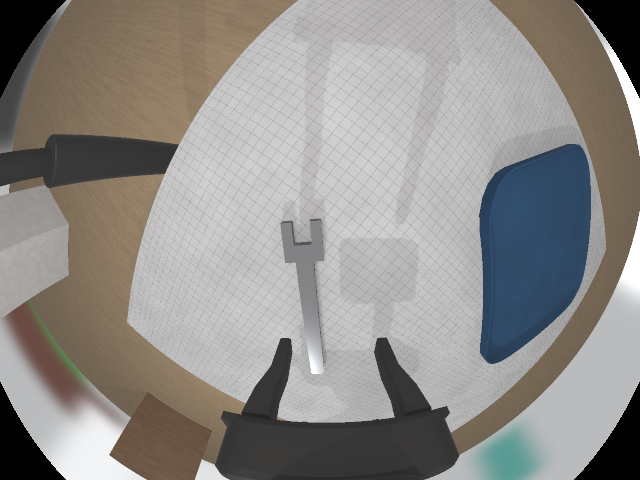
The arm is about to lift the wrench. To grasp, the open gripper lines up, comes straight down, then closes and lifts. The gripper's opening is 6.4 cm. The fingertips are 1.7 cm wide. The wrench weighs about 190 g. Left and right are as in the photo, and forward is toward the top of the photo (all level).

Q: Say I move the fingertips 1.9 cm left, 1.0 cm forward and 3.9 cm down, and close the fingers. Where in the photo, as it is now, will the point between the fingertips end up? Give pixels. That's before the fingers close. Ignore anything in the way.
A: [311, 309]

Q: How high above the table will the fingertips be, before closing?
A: 1.1 cm

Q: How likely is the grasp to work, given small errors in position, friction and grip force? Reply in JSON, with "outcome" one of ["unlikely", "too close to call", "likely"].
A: {"outcome": "unlikely"}
